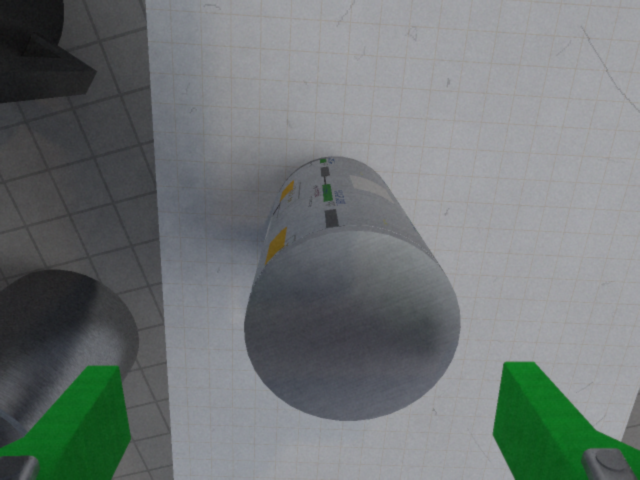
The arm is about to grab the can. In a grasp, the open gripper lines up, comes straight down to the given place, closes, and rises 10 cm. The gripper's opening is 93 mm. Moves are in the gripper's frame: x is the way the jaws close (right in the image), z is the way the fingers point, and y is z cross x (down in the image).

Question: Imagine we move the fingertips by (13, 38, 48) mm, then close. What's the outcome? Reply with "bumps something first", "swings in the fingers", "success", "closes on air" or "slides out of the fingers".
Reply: slides out of the fingers

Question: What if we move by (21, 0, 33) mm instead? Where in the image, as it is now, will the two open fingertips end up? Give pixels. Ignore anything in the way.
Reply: (231, 334) and (525, 331)

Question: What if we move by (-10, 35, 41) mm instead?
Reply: (151, 408) and (413, 405)
